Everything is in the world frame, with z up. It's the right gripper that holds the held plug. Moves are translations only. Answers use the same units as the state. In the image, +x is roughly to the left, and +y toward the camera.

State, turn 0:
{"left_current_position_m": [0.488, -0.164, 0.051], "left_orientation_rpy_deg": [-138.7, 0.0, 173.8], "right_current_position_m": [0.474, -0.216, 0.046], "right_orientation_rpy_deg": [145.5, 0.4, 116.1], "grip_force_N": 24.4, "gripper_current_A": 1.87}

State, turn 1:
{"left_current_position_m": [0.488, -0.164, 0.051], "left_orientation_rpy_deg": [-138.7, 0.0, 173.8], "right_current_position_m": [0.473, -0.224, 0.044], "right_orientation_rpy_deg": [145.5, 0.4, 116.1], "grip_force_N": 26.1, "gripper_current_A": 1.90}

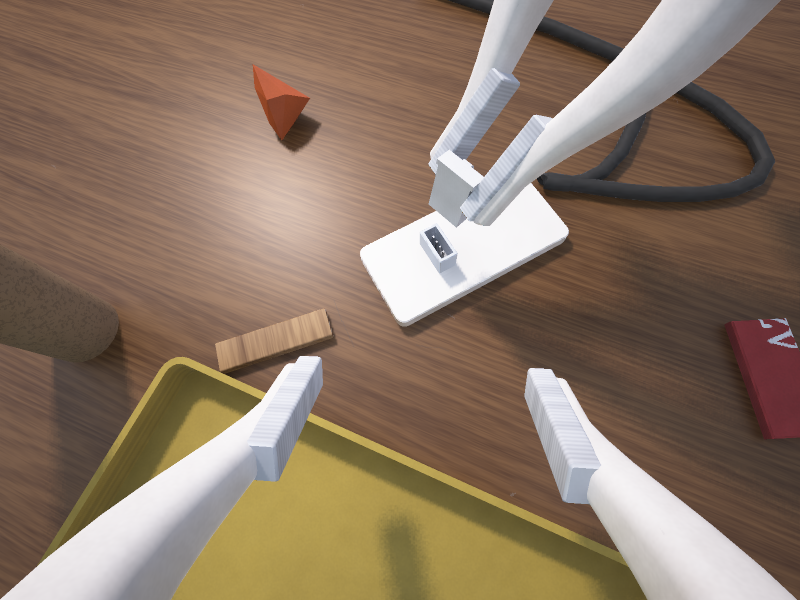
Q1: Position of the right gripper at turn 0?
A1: [0.474, -0.216, 0.046]
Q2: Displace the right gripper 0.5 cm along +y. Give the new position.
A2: [0.473, -0.219, 0.044]
